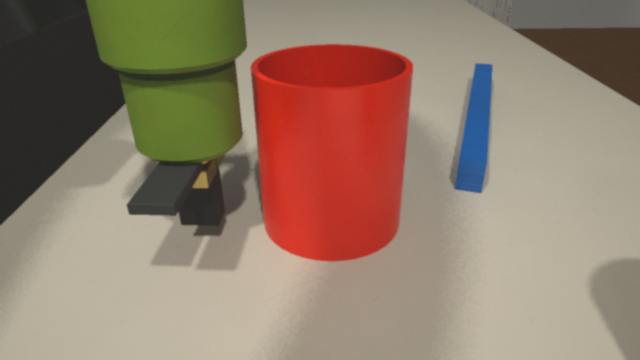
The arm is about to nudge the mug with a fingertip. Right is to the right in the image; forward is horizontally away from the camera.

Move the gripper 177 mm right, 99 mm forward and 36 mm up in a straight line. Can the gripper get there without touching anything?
No.
